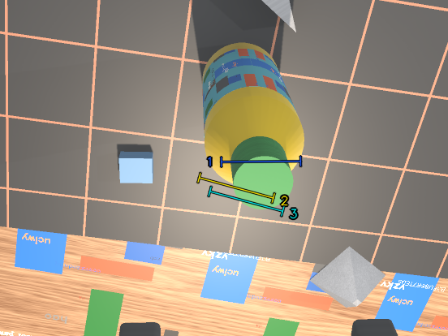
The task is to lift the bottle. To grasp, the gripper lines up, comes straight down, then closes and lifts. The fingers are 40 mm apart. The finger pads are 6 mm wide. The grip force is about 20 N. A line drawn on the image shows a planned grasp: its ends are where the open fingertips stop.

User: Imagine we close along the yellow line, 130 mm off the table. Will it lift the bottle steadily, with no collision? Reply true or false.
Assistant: false
